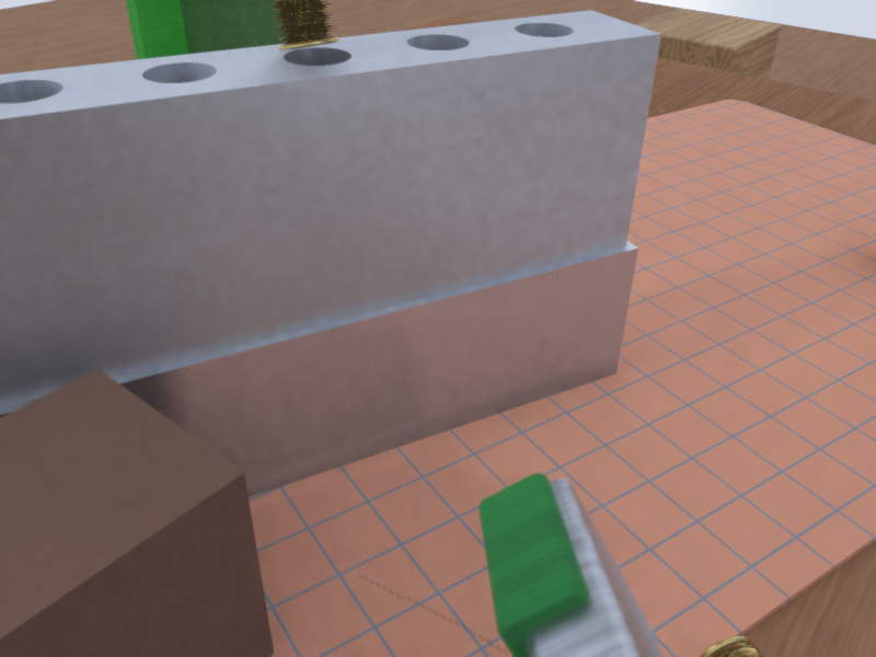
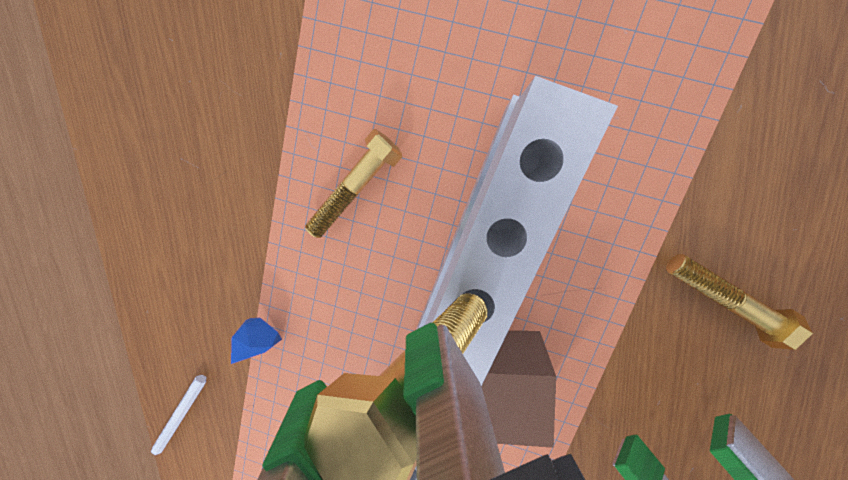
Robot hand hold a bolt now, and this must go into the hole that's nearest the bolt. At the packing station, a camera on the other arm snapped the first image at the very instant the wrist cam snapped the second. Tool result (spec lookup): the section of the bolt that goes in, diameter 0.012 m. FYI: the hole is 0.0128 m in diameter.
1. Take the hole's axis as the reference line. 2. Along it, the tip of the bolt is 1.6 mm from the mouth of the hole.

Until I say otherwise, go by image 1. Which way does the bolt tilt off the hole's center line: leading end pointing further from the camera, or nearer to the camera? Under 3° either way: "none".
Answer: Nearer
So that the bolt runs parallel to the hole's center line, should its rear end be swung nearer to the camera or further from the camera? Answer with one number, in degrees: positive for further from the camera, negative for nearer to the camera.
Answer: -14
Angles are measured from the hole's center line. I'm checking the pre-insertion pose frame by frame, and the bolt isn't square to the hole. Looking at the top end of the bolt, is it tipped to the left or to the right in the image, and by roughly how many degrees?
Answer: To the left, about 7°
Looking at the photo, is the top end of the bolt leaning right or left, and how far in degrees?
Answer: Left, 7°
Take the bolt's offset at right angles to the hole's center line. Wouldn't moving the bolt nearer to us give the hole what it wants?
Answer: Yes
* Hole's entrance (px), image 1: (317, 56)
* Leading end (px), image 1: (308, 46)
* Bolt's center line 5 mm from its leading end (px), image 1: (303, 18)
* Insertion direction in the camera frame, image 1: [-0.02, 0.83, 0.56]
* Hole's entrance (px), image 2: (475, 306)
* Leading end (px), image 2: (470, 309)
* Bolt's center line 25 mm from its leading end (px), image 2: (444, 340)
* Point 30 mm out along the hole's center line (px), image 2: (475, 354)
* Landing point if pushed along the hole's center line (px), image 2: (470, 307)
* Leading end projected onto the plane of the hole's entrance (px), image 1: (309, 55)
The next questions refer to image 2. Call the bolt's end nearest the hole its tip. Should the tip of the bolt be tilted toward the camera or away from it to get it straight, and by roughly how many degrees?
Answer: Toward the camera, 3°
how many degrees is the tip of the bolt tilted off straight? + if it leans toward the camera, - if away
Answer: -3°
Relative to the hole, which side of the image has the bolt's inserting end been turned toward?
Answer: Right
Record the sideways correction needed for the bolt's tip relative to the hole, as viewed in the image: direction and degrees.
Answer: Left, 15°
